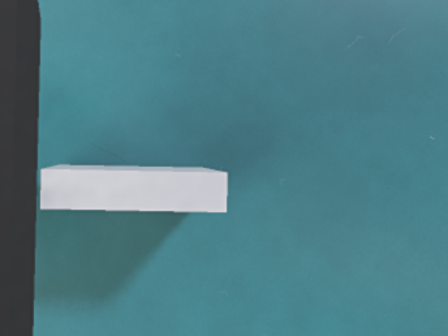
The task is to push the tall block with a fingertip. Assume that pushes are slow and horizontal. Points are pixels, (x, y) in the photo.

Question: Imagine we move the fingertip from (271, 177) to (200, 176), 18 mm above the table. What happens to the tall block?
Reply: It slides along with almost no turn.
